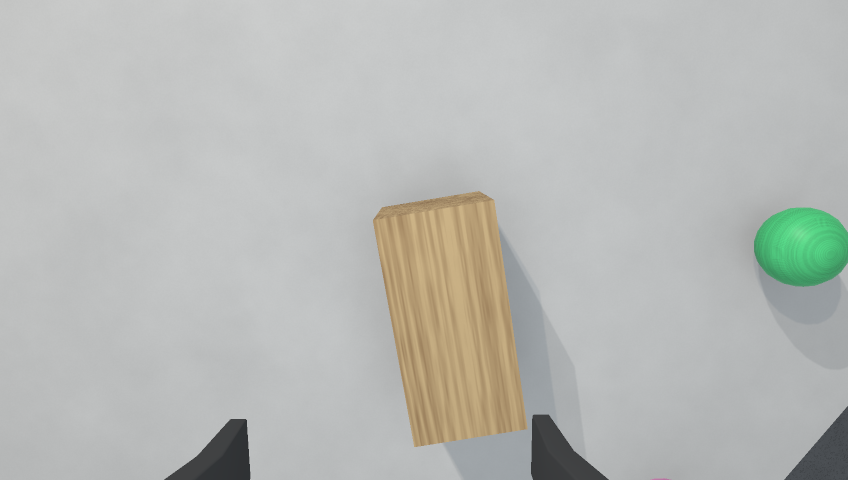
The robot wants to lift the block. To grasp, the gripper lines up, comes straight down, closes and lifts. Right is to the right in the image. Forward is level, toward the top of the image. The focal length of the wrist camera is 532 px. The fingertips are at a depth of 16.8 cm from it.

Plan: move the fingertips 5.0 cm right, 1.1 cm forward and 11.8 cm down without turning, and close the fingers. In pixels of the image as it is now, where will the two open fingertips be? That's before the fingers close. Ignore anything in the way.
(411, 308) and (578, 306)

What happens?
A finger hits the block on the way in.

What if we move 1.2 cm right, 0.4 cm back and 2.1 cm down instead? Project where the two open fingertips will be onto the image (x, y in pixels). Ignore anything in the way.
(301, 427) and (552, 423)

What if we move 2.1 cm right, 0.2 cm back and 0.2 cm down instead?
(316, 453) and (595, 448)
